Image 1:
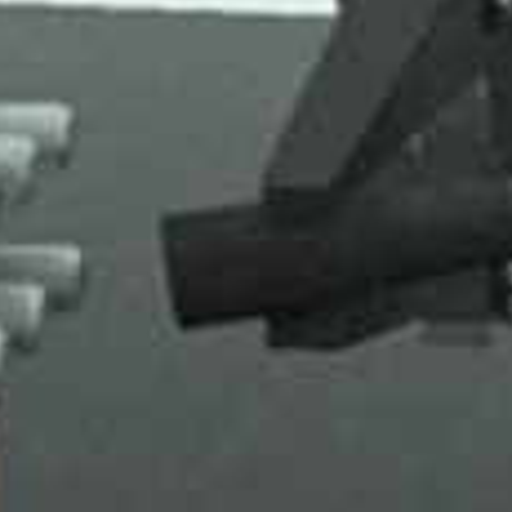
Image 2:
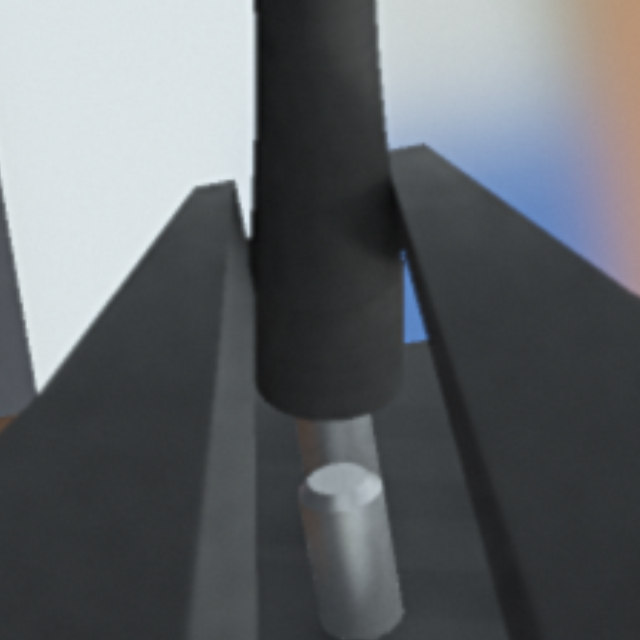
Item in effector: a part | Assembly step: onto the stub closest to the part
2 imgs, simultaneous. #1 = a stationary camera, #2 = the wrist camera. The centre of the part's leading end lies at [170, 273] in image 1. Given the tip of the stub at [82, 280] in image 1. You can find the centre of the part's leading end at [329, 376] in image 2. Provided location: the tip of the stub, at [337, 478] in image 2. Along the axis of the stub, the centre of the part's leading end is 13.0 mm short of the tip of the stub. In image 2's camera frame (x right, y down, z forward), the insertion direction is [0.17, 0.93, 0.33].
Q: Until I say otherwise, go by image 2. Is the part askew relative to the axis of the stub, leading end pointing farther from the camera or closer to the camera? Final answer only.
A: Farther

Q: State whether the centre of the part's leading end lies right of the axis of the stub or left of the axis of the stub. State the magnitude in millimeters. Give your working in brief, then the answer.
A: Leading end at [329, 376], stub at [337, 478]
Gap along the axis ≈ 13.0 mm
Pushed straight on, it lands at [346, 477]
Its miss has a component of 9.0 px right
Scale that way ≈ 8.69 px/mm
Offset = 9.0 / 8.69 = 1.0 mm
Final answer: Right, 1.0 mm

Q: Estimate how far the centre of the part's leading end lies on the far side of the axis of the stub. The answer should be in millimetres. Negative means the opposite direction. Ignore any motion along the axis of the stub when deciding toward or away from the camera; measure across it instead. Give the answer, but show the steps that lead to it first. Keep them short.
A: Image 2: leading end at [329, 376], stub at [337, 478]
Image 1: leading end at [170, 273], stub at [82, 280]
Let g be the gap along the axis, d the offset away from image 2's camera, and s the offset to the right in image 2
s ≈ 1.0 mm
In image 2 it looks 11.3 mm out along the axis: 0.87 g + 0.5 d = 11.3
In image 1 it looks 12.6 mm out along the axis: 0.97 g - 0.23 d - 0.07 s = 12.6
Solving: g = 13.0 mm, d = -0.1 mm
Final answer: -0.1

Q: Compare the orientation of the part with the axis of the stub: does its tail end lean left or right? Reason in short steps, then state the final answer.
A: Leading end at [329, 376]
30 mm back along its center line: [320, 141]
If it were straight, that would be at [285, 124]
The difference has a component of 30.4 px right
At about 9.63 px/mm, that's 30.4 / 9.63 = 3.2 mm
Its tail end leans asin(3.2 / 30) = 6° that way, so its leading end points left
Final answer: Right
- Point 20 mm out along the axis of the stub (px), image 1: [217, 280]
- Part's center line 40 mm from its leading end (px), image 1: [448, 230]
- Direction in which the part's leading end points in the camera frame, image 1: [-0.97, 0.16, 0.18]
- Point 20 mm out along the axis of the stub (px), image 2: [310, 321]
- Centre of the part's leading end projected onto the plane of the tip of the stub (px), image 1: [82, 273]
